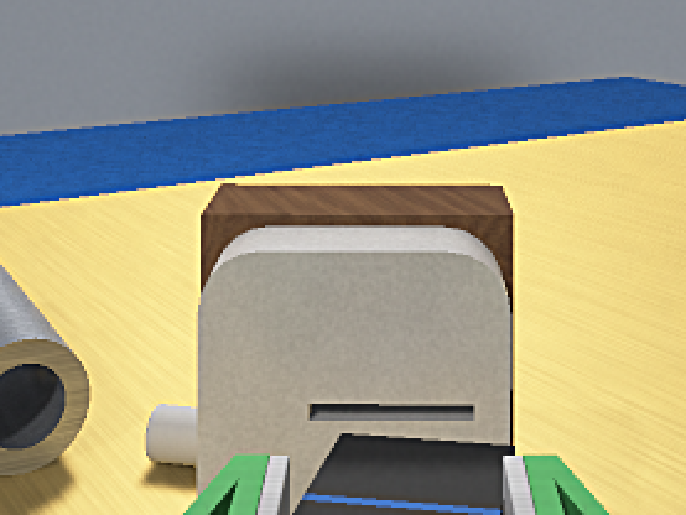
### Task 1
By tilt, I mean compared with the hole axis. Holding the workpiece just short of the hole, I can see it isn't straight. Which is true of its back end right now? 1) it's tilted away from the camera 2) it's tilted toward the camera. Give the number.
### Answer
2
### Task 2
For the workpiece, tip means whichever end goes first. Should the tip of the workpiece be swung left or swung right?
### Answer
It should be swung left.
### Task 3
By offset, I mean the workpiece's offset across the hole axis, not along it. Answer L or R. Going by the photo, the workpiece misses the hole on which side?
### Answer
R
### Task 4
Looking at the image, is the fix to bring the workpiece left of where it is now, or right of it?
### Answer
The fix is to bring it left.
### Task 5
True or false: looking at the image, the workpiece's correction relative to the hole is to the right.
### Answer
False
